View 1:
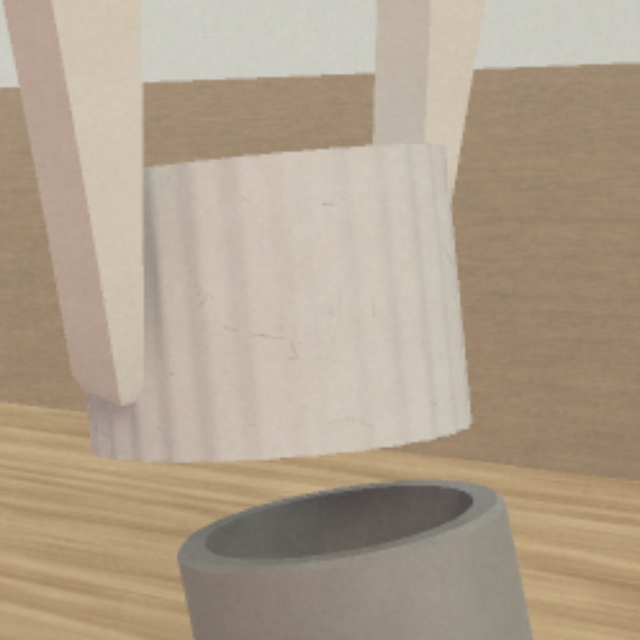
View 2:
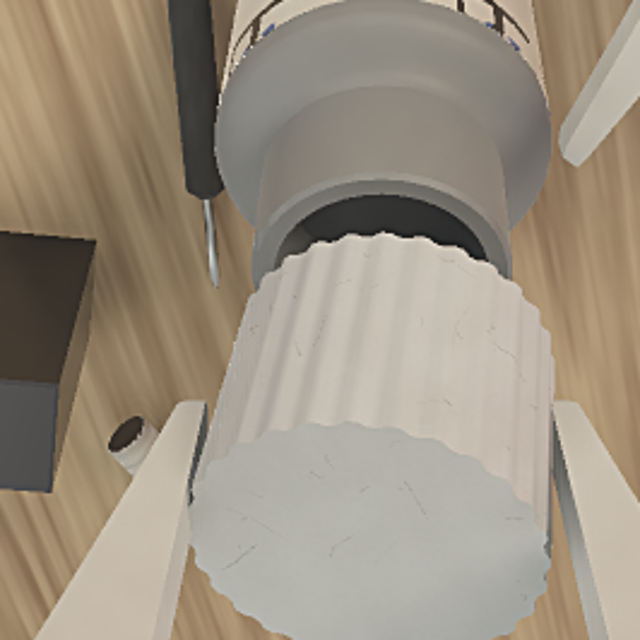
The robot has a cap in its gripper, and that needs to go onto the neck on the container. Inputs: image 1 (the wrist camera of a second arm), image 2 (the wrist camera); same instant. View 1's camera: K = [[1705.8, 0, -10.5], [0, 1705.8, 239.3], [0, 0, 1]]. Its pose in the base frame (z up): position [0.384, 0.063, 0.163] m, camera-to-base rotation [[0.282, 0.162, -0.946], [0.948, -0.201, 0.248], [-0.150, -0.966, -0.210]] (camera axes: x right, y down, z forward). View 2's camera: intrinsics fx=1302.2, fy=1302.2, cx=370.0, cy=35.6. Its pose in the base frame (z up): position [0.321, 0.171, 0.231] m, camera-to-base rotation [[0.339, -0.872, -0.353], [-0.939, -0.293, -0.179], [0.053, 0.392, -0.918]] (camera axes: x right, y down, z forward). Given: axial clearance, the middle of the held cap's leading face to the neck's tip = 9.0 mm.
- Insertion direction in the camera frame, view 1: [0.20, 0.98, 0.02]
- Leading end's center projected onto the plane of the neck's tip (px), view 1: [296, 523]
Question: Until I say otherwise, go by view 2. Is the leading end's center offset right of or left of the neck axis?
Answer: Right
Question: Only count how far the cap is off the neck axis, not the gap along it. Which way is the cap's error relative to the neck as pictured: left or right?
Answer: Right
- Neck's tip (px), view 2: [381, 276]
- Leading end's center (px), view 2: [395, 354]
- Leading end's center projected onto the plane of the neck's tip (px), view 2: [395, 299]
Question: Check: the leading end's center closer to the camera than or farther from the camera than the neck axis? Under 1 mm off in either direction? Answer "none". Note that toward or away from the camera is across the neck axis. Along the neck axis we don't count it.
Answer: Farther
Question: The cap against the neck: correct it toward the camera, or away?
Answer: toward the camera
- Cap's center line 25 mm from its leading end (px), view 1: [255, 188]
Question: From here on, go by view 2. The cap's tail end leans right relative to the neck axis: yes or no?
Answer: No
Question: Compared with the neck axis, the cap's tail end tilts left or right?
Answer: Left
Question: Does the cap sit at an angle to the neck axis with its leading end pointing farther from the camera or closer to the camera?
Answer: Farther
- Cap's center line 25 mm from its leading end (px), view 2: [367, 531]
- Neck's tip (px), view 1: [336, 520]
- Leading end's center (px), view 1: [278, 435]
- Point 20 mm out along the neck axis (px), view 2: [380, 404]
